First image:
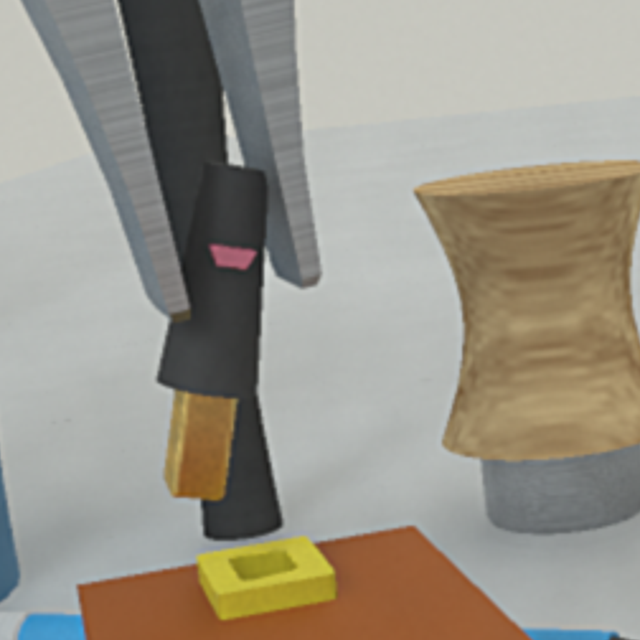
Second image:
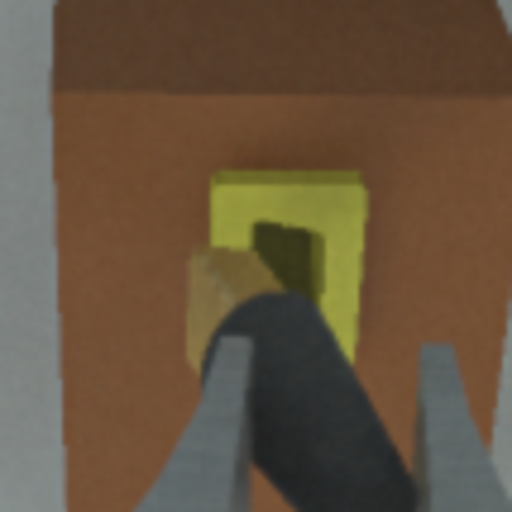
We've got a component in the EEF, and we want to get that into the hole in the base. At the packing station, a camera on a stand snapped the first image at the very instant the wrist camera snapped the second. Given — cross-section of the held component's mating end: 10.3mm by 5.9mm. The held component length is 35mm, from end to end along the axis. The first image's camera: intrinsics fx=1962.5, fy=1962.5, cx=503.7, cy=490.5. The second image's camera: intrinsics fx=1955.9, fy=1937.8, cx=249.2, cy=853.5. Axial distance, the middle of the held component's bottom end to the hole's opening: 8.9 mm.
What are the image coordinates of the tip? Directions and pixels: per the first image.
(193, 490)
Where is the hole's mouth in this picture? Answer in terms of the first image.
(263, 563)
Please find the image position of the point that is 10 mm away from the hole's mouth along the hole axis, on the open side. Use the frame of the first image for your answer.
(251, 476)
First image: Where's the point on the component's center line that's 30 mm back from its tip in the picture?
(229, 217)
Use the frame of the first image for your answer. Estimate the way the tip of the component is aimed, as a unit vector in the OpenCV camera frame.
[-0.16, 0.97, 0.18]
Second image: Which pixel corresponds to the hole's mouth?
(285, 280)
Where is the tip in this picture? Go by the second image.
(220, 298)
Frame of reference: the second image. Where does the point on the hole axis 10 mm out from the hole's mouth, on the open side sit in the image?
(294, 336)
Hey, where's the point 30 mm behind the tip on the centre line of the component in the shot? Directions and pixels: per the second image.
(353, 489)
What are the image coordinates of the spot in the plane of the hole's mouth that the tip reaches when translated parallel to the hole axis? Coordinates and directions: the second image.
(215, 250)
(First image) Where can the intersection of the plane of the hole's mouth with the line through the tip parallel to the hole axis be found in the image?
(204, 567)
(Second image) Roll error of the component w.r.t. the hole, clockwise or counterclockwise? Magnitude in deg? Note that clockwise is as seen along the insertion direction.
Clockwise, 1.9 deg
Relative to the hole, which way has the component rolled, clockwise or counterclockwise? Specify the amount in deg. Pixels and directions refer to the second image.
Clockwise, 1.9 deg
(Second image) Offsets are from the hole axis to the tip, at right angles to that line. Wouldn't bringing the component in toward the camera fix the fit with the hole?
No
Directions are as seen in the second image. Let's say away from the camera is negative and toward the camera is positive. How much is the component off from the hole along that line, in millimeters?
+3.7 mm
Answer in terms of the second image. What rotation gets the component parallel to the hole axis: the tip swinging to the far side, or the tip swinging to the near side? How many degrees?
Far side, 2.8 deg
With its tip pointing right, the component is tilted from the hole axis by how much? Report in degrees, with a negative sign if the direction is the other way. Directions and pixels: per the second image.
-15.4
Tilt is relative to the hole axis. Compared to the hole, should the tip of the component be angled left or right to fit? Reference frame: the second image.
Right.
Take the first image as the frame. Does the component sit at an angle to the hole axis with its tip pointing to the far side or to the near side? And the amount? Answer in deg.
Near side, 1.5 deg
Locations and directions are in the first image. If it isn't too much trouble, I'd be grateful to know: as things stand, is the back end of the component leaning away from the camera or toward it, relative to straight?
Away
